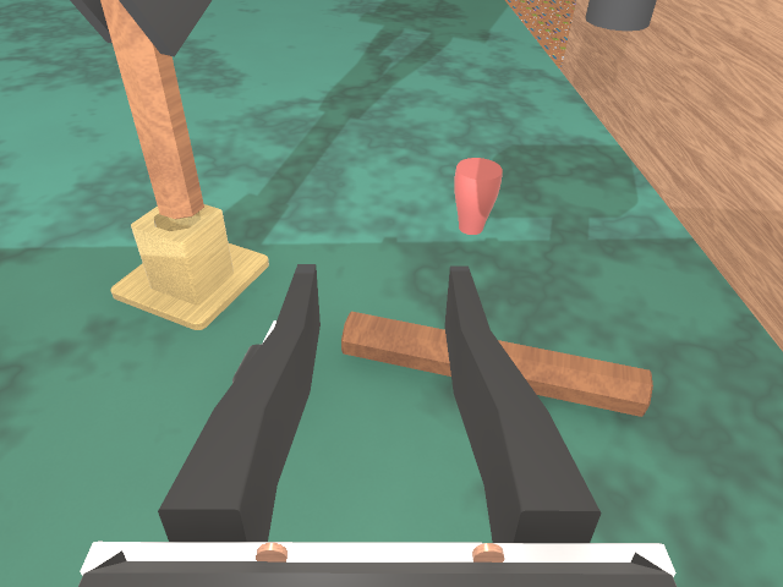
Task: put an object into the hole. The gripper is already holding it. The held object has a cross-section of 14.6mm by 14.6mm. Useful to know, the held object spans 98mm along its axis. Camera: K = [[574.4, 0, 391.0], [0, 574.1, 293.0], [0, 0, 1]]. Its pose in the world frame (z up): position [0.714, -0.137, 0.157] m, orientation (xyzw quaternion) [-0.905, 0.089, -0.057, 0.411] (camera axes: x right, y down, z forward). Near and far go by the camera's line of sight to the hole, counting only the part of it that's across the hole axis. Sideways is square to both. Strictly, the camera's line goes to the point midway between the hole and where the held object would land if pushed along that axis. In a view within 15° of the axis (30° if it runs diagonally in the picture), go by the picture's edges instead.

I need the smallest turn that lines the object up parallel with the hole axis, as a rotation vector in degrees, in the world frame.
[0, 0, 0]
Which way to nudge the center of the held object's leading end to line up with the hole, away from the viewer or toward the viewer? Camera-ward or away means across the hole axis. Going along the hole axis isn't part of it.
away
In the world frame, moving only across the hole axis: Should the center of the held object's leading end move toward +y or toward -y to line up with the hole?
+y
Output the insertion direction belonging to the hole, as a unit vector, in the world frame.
[0.00, 0.00, -1.00]
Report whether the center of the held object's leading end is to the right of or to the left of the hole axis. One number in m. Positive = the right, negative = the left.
0.0023
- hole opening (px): (177, 217)
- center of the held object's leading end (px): (182, 207)
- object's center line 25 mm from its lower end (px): (165, 140)
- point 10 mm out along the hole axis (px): (171, 193)
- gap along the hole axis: 0.0052 m
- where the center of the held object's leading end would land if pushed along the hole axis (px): (185, 220)
